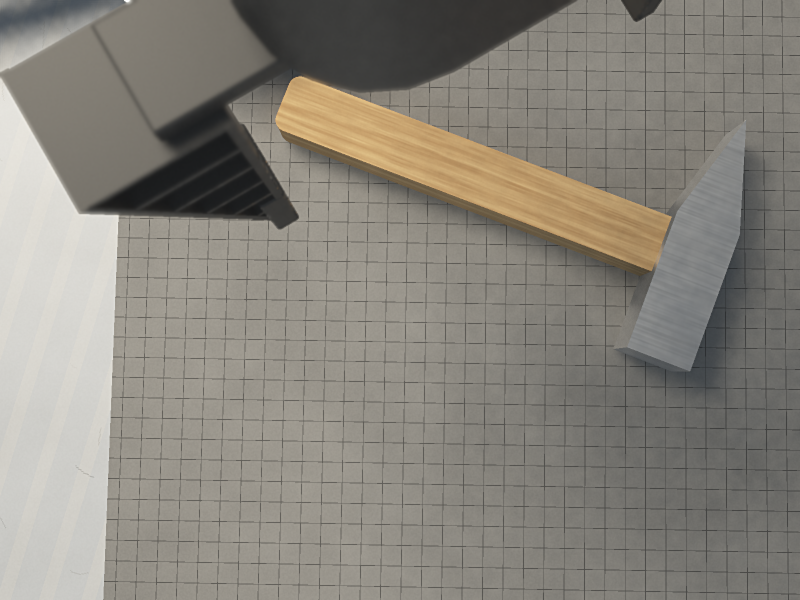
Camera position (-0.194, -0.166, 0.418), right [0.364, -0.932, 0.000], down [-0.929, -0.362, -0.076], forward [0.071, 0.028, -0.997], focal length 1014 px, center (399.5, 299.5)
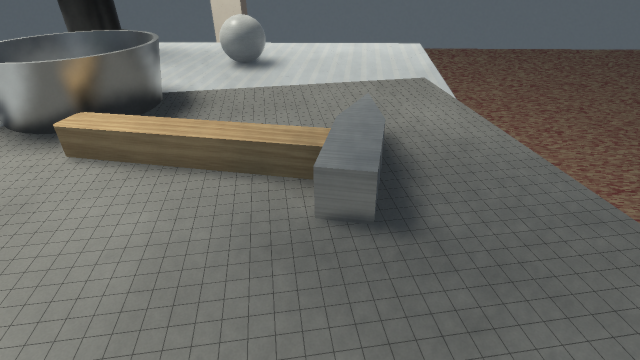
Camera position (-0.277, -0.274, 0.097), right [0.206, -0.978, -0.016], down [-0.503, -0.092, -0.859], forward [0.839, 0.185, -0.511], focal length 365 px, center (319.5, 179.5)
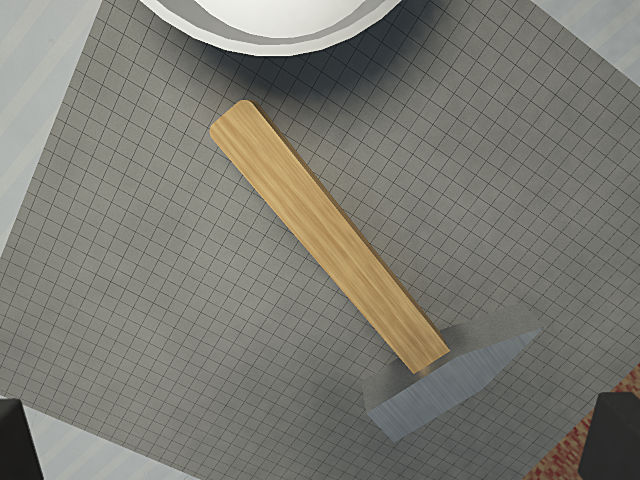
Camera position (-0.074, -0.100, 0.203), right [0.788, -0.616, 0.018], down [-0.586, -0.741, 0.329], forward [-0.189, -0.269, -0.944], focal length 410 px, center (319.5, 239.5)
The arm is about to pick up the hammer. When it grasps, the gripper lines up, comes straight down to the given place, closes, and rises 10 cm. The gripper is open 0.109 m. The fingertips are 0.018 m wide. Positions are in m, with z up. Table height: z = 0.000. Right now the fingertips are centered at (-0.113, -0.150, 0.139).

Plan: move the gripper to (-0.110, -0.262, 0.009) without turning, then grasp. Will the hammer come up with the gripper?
Yes
